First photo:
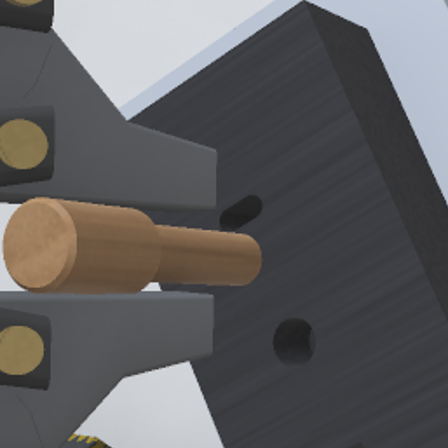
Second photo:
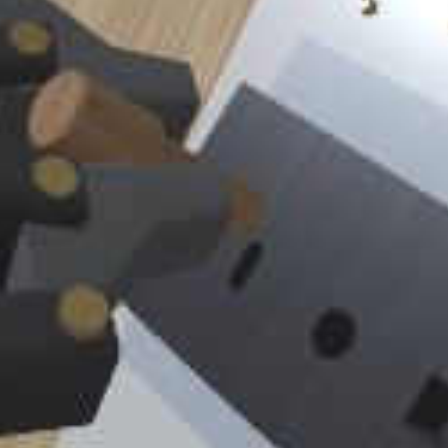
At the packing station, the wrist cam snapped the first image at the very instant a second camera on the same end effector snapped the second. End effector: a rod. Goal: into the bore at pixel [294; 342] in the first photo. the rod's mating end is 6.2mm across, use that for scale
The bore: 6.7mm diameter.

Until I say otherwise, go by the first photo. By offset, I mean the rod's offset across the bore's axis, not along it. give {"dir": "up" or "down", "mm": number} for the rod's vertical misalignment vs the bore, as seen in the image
{"dir": "up", "mm": 10}
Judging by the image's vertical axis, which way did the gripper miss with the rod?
Up
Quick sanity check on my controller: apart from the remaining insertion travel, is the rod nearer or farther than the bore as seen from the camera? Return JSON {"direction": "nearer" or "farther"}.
{"direction": "nearer"}
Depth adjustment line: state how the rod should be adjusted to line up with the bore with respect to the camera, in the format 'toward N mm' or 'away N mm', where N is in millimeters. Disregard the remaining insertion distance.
away 4 mm
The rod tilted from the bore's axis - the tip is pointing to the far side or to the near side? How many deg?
0°
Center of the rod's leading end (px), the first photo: (240, 259)
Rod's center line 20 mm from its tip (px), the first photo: (121, 251)
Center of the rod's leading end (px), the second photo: (245, 211)
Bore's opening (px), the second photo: (333, 333)
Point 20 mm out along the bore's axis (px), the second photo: (232, 290)
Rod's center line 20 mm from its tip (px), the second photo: (130, 149)
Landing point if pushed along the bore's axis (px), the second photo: (329, 255)
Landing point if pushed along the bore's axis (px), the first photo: (319, 265)
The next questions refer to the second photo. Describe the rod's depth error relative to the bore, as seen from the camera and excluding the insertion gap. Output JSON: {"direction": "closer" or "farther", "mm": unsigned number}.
{"direction": "farther", "mm": 6}
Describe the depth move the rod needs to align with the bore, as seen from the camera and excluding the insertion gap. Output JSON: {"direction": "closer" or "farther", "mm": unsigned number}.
{"direction": "closer", "mm": 6}
